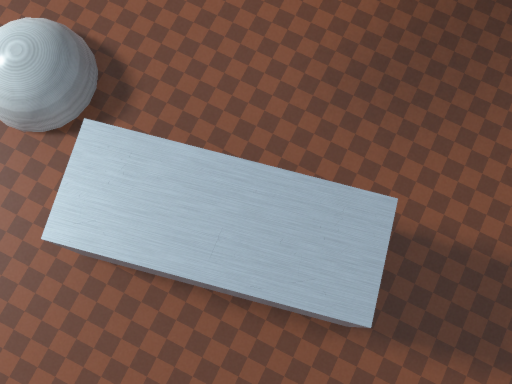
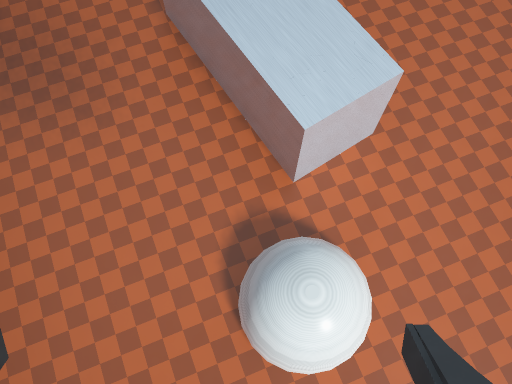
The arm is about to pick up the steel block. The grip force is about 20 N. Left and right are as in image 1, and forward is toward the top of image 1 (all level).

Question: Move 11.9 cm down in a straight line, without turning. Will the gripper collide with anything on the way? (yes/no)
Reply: no
